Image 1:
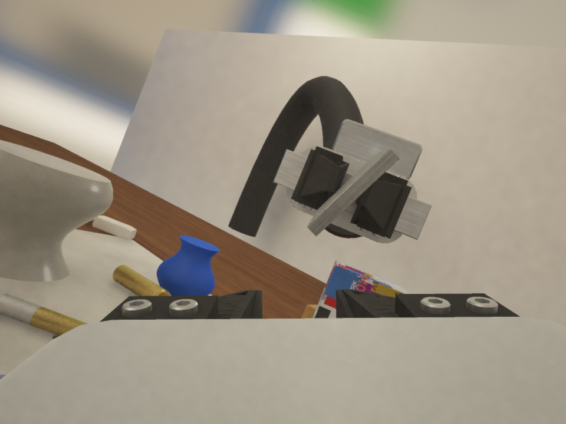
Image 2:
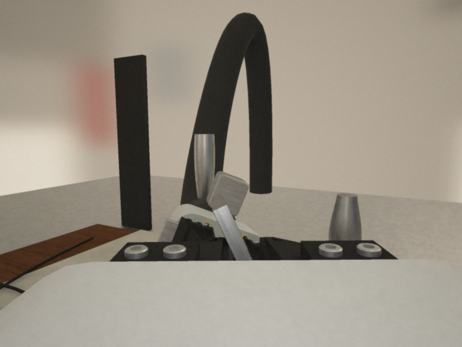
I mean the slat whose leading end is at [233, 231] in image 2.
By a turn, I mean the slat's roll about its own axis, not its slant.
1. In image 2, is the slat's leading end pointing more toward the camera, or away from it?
Away

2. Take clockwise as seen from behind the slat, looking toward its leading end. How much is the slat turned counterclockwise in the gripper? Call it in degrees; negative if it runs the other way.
24

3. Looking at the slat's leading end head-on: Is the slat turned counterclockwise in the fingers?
No

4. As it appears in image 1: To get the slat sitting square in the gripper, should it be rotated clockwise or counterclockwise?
Counterclockwise
